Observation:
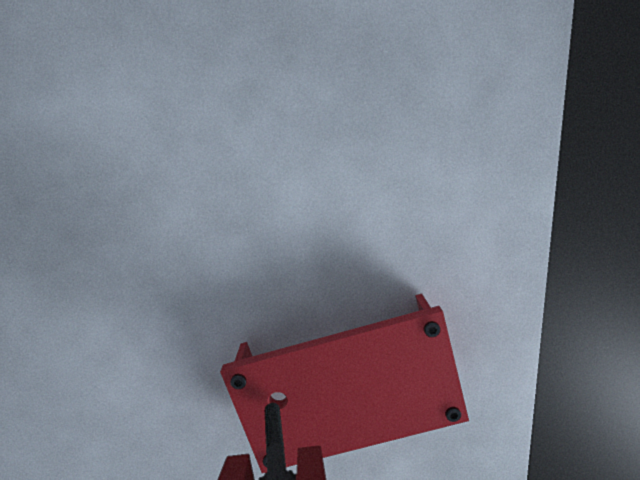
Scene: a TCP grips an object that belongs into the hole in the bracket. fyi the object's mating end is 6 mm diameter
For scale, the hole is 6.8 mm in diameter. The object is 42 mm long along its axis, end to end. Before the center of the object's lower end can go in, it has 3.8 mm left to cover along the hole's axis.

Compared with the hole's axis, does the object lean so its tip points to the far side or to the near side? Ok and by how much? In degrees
Far side, 3 degrees

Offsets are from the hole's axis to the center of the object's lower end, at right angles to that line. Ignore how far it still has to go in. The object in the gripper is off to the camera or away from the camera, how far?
Away from the camera, 1.1 mm.

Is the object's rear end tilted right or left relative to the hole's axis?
Right

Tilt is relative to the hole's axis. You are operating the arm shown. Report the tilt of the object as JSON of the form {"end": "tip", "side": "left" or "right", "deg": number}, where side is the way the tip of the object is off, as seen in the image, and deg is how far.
{"end": "tip", "side": "left", "deg": 8}
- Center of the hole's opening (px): x=277, y=400
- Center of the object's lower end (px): x=272, y=409
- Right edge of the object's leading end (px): x=279, y=409
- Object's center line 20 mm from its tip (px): x=275, y=447
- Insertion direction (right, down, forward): [-0.01, -0.26, 0.97]
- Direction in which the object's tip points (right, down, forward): [-0.16, -0.23, 0.96]
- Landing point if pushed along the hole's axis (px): x=273, y=402
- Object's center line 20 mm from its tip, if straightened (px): x=265, y=449
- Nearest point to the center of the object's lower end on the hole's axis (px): x=276, y=407
